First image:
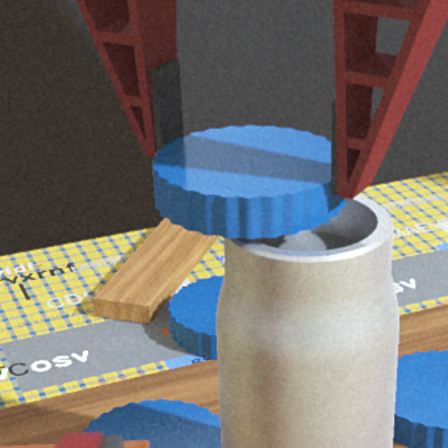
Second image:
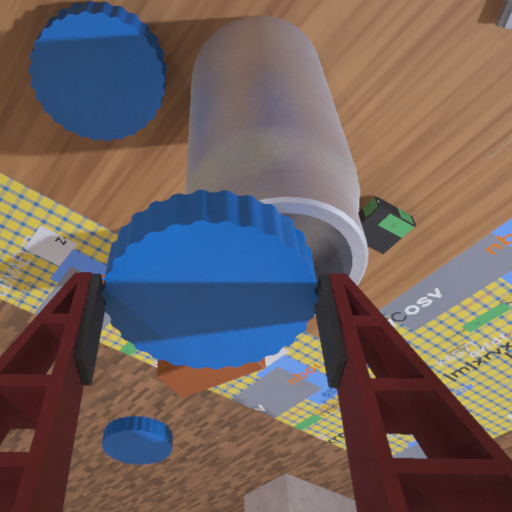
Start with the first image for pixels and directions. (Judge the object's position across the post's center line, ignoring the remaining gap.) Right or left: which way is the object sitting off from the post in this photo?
left
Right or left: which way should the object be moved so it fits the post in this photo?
right
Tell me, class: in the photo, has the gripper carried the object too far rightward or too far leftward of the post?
It has carried it too far leftward.
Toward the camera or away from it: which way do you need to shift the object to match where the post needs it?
Toward
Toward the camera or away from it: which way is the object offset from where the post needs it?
Away
